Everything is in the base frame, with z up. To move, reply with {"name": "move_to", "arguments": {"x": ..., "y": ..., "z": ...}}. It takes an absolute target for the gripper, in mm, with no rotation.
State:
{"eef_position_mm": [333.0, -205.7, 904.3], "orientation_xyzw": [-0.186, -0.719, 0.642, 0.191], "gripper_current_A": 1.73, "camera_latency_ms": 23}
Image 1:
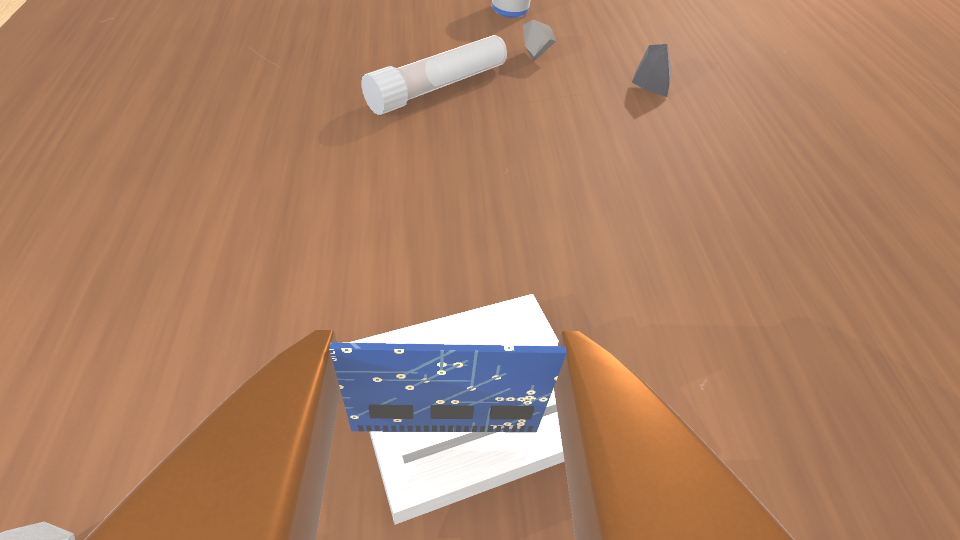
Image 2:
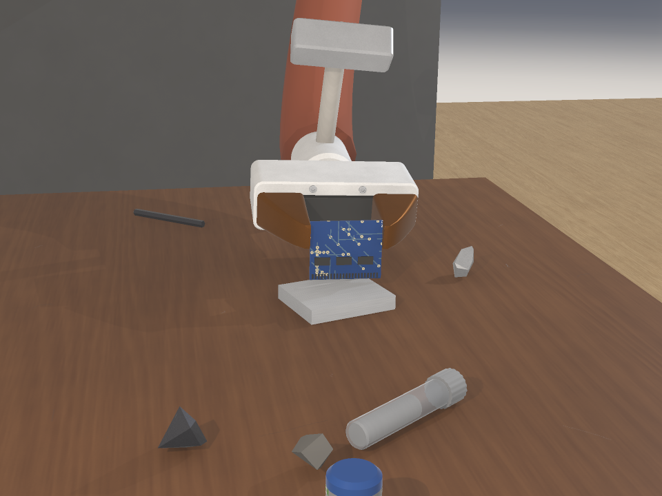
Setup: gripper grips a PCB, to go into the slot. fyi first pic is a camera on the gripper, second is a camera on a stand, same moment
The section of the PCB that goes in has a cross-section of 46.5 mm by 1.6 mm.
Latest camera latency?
23 ms
